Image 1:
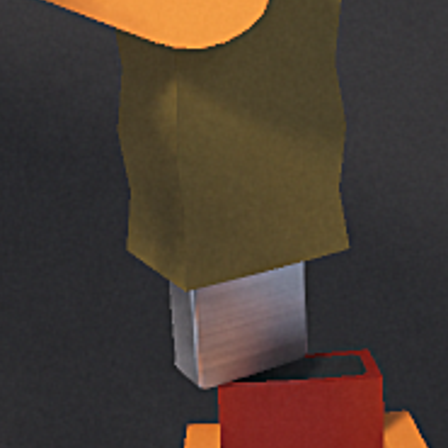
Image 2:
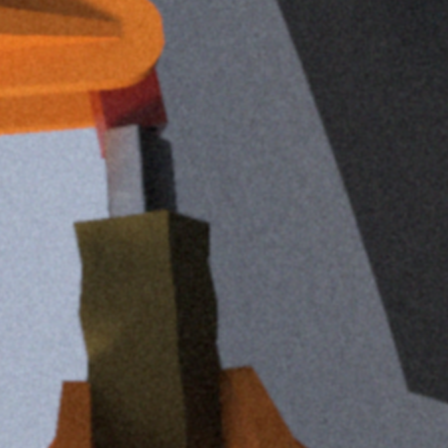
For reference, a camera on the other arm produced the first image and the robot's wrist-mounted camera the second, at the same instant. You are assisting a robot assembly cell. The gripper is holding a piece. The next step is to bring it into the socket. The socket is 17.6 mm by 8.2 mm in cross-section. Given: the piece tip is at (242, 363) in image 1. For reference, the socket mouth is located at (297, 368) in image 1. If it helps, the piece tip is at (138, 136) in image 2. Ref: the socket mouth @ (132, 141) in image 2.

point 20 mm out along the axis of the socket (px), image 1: (292, 221)
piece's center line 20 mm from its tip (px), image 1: (234, 221)
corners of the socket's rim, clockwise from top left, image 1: (230, 361), (358, 353), (368, 374), (230, 383)
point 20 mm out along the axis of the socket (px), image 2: (154, 241)
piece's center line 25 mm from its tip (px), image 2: (149, 272)
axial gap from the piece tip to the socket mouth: 0.1 cm
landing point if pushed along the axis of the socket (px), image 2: (137, 131)
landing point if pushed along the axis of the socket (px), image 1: (243, 370)
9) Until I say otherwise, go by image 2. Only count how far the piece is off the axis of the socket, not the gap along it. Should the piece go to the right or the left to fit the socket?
It should go to the left.
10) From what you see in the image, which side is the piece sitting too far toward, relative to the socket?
The right
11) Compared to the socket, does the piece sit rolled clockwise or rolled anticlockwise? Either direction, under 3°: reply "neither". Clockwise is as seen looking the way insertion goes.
anticlockwise
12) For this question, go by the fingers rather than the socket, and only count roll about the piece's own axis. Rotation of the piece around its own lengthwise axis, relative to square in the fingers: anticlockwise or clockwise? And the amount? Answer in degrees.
26° anticlockwise
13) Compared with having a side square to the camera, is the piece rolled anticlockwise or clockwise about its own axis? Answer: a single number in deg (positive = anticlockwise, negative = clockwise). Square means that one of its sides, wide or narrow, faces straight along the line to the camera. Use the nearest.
22
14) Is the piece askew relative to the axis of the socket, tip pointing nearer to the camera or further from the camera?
further
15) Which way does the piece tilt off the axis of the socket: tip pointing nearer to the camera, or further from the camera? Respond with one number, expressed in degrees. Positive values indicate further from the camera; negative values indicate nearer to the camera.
2
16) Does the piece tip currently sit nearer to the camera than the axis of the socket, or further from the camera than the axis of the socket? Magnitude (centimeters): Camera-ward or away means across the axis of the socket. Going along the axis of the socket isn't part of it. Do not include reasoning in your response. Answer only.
0.7 cm nearer
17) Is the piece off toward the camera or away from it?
toward
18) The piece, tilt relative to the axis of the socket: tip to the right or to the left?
right
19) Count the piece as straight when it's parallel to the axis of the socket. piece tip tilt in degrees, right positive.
8
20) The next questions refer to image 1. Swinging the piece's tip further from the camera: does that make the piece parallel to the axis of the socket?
no
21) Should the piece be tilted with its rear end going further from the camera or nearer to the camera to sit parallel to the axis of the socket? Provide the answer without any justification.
further
